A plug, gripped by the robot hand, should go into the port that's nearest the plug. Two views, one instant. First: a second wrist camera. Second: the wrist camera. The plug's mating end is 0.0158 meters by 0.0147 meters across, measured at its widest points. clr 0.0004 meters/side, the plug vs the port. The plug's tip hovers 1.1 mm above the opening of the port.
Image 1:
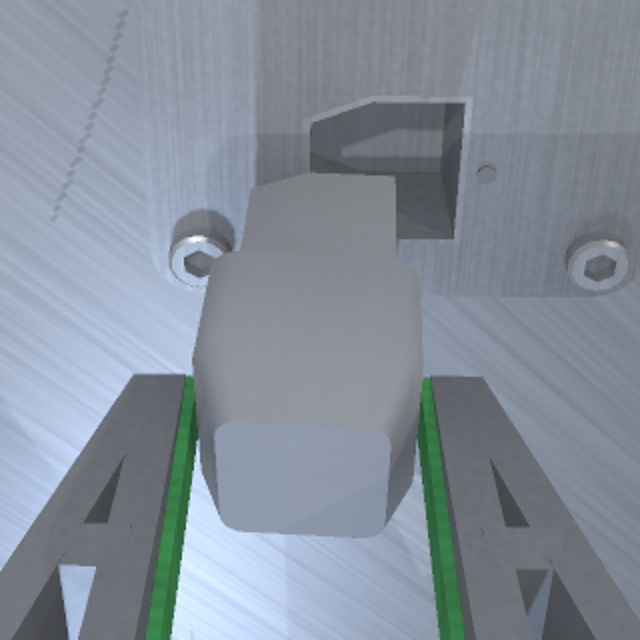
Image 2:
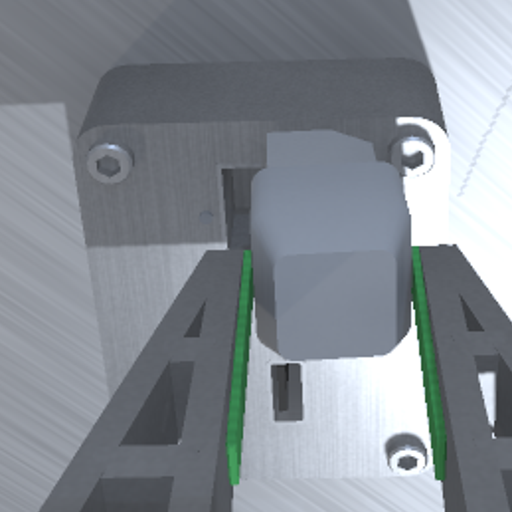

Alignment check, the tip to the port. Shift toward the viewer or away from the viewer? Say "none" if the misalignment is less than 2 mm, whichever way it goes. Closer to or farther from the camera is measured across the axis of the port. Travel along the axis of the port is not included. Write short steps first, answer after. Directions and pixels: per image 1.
Image 1: tip at [321, 231], port at [384, 172]
Image 2: tip at [320, 180], port at [278, 215]
Let g be the gap along the axis, d the offset away from image 1's camera, and s the offset to the right in image 1
s ≈ -6.9 mm
In image 1 it looks 5.4 mm out along the axis: 0.53 g + 0.85 d + 0.05 s = 5.4
In image 2 it looks -5.2 mm out along the axis: 0.58 g - 0.8 d + 0.13 s = -5.2
Solving: g = 1.0 mm, d = 6.1 mm
=> toward
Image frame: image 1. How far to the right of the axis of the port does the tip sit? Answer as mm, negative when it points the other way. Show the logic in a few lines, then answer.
Tip at [321, 231], port at [384, 172]
Gap along the axis ≈ 1.1 mm
Pushed straight in, it lands at [321, 225]
Its miss has a component of 65.7 px to the left
Scale that way ≈ 9.54 px/mm
Offset = 65.7 / 9.54 = 6.9 mm
=> -6.9
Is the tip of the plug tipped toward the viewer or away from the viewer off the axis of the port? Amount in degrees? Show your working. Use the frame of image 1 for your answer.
Tip at [321, 231]
30 mm back along its center line: [303, 471]
If it were straight, that would be at [323, 444]
The difference has a component of 27.8 px away from the viewer
At about 8.95 px/mm, that's 27.8 / 8.95 = 3.1 mm
Its back end leans asin(3.1 / 30) = 6° that way, so its tip points toward the viewer
=> toward, 6°
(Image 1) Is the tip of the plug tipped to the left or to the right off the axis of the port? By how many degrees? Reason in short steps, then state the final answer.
Tip at [321, 231]
30 mm back along its center line: [303, 471]
If it were straight, that would be at [323, 444]
The difference has a component of 22.4 px to the left
At about 12.31 px/mm, that's 22.4 / 12.31 = 1.8 mm
Its back end leans asin(1.8 / 30) = 3° that way, so its tip points to the right
=> right, 3°
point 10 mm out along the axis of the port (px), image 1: [390, 227]
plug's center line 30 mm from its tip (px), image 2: [335, 301]
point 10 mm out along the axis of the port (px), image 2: [275, 258]
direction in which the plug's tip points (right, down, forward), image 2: [-0.05, -0.34, 0.94]
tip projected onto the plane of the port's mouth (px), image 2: [320, 175]
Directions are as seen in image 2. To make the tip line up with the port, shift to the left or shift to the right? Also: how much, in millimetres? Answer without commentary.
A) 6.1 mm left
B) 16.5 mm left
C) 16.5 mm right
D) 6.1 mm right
A
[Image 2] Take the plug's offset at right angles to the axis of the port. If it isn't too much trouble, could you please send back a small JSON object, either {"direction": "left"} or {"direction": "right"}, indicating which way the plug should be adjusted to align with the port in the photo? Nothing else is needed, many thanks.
{"direction": "left"}
